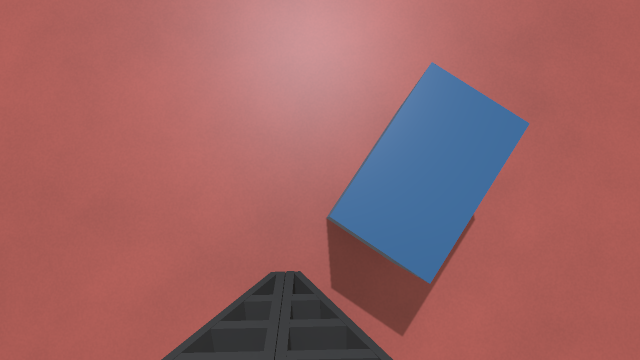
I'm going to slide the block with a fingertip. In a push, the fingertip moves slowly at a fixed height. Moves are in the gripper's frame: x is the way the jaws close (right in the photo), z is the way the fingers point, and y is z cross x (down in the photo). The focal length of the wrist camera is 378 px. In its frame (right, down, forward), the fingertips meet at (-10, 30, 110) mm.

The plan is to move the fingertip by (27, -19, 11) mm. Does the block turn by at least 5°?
No

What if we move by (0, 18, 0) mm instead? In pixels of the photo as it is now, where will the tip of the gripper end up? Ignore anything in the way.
(289, 328)
